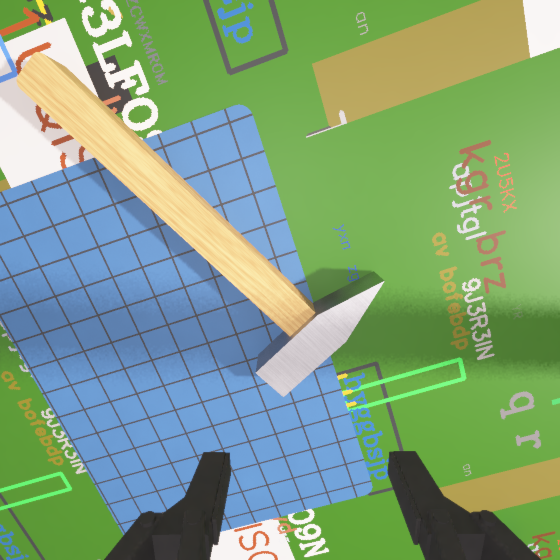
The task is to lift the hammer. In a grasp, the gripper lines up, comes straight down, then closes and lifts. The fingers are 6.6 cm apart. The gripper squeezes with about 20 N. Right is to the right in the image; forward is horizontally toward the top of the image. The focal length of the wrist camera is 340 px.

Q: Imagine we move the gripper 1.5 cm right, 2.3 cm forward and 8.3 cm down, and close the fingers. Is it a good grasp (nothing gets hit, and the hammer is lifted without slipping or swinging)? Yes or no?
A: Yes

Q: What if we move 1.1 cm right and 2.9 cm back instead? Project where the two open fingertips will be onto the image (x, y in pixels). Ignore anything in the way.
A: (257, 517) and (407, 516)

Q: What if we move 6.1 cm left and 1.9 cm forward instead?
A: (80, 424) and (241, 423)

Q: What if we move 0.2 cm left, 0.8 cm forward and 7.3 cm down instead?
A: (244, 361) and (351, 360)
